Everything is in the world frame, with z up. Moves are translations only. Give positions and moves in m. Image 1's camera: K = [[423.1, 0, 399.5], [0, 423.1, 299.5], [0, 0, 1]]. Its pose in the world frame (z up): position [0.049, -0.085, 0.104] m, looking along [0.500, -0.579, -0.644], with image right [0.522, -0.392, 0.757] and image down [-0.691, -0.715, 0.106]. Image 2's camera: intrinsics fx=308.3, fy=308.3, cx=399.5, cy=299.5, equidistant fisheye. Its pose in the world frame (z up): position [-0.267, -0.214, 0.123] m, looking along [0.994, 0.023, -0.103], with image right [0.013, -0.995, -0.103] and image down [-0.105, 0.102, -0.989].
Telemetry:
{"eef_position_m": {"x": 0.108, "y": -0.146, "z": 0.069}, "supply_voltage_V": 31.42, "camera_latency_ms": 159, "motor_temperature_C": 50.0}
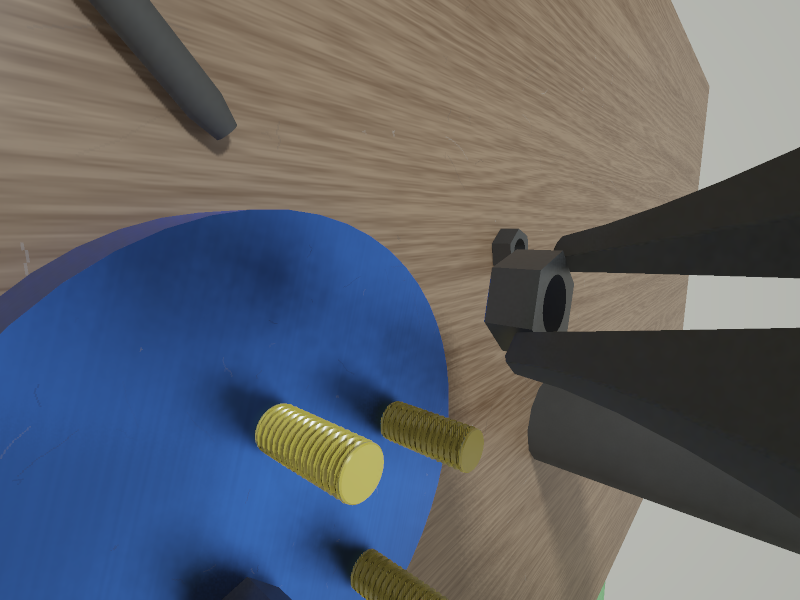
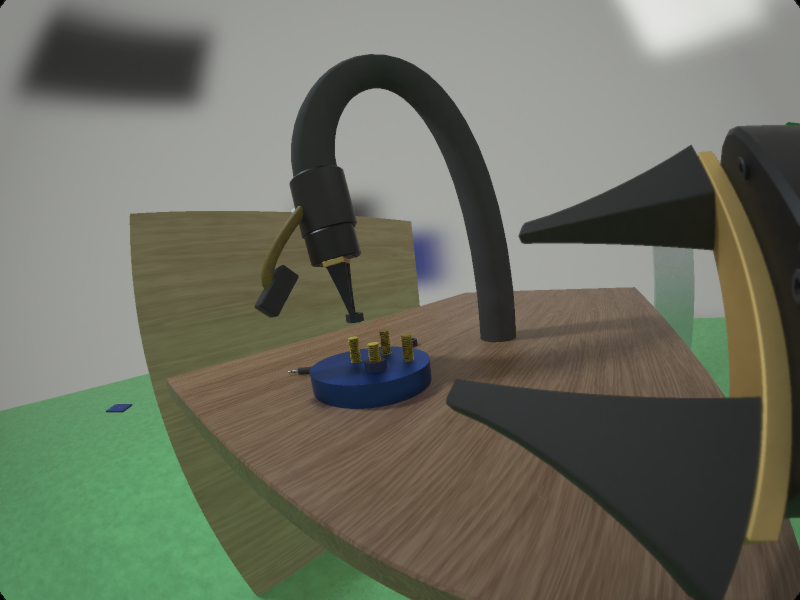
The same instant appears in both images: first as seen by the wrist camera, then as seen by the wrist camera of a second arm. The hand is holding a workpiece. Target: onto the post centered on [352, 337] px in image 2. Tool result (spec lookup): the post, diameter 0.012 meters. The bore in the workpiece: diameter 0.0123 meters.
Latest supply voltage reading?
31.42 V
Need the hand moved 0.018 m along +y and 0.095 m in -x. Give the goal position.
{"x": 0.013, "y": -0.128, "z": 0.069}
